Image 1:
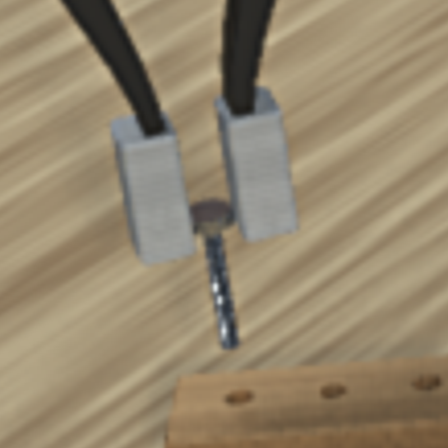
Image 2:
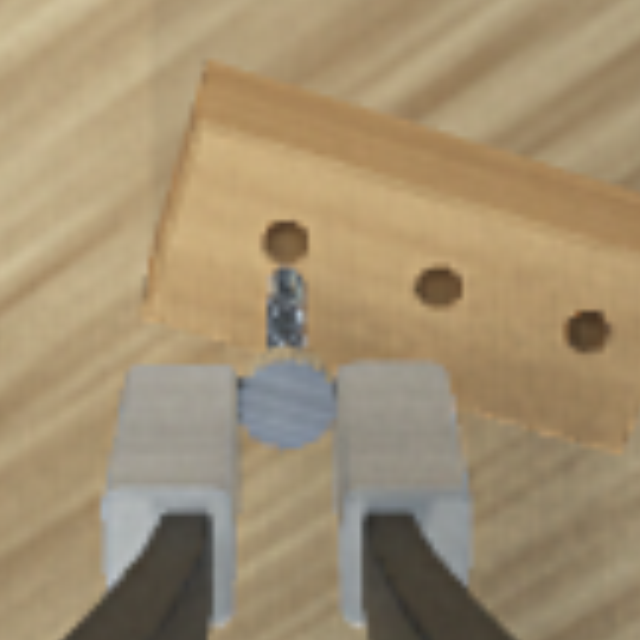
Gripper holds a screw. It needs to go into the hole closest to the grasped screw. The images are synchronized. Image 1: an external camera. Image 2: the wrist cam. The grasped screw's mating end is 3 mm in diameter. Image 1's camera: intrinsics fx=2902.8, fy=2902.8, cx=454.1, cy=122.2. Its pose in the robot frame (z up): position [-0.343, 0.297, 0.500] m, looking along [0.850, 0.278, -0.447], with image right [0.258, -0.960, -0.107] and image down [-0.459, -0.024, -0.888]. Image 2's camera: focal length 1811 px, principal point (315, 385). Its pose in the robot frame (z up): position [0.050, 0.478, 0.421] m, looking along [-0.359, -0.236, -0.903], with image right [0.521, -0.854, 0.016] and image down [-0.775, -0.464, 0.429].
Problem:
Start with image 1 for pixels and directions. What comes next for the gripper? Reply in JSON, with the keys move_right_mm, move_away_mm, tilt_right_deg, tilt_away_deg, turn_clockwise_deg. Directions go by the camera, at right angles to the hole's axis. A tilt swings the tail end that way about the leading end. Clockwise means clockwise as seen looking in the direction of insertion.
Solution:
{"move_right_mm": 0.0, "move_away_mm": 0.0, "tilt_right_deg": 0, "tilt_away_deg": 0, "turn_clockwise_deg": 0}
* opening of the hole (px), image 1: (239, 397)
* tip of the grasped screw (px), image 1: (230, 346)
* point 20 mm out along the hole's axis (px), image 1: (220, 282)
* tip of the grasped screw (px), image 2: (286, 282)
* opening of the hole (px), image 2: (286, 243)
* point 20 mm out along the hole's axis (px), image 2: (286, 335)
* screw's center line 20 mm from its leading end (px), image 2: (286, 386)
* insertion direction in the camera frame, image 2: [-0.02, -0.43, 0.90]
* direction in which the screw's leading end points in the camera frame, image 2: [-0.02, -0.43, 0.90]
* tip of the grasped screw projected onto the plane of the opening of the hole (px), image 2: (286, 243)
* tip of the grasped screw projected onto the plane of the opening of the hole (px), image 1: (239, 397)
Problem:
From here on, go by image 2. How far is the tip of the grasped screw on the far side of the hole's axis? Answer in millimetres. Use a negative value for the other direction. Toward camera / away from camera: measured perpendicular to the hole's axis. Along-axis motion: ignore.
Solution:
0.0
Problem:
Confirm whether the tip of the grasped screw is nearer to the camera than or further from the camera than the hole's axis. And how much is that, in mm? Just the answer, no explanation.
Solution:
0.0 mm
